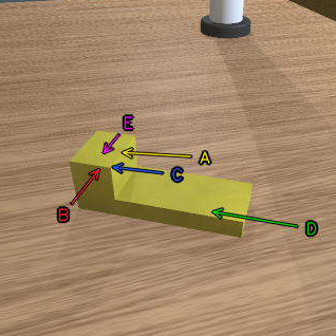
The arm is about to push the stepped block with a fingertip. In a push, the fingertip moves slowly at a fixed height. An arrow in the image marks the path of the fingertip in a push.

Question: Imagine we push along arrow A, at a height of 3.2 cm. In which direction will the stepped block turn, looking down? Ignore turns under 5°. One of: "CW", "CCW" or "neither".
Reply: CCW
